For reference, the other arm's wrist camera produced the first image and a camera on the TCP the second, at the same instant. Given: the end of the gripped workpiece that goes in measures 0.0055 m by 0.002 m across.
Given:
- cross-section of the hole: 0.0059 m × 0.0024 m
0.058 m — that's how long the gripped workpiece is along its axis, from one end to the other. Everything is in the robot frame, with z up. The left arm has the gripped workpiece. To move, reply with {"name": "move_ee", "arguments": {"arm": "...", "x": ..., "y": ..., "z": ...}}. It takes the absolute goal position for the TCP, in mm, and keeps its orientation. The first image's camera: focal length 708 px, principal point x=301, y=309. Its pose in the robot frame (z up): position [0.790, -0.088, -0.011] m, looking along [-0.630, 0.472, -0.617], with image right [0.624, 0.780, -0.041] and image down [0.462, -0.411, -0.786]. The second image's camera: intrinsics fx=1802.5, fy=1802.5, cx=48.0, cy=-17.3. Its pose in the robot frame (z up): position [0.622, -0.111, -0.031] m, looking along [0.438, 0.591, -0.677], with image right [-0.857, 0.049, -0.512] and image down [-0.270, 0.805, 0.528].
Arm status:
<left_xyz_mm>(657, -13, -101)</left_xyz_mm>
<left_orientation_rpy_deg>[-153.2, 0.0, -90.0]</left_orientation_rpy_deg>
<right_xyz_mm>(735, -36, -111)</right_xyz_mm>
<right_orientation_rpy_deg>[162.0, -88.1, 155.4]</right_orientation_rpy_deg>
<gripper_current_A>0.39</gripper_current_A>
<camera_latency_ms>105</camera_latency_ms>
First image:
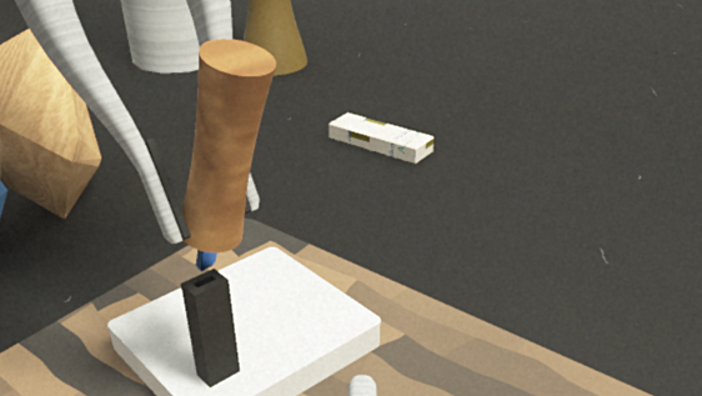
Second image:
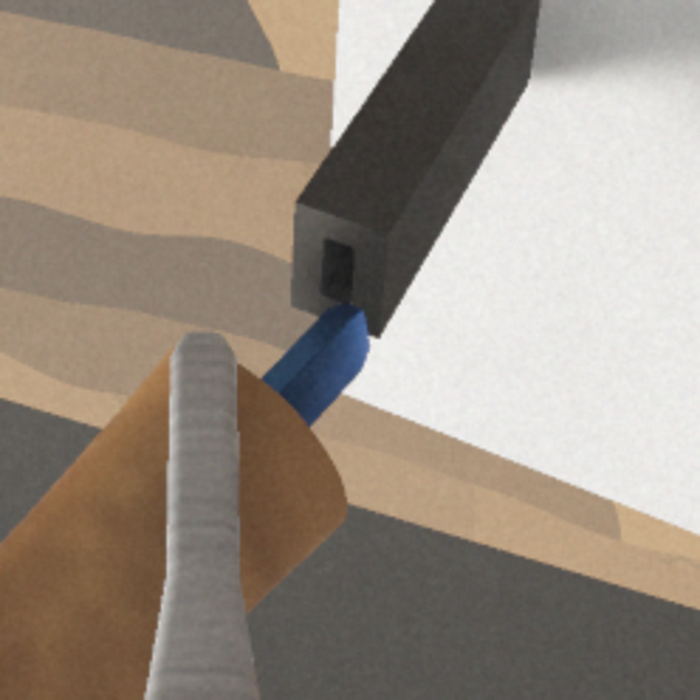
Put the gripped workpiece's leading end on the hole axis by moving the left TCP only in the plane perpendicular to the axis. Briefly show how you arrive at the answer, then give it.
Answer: Now at (657, -13, -101)
Move by (3, -2, 0)
x: 657 + 3 = 660
y: -13 - 2 = -15
z: -101 + 0 = -101
So: {"name": "move_ee", "arguments": {"arm": "left", "x": 660, "y": -15, "z": -101}}
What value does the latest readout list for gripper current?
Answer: 0.39 A
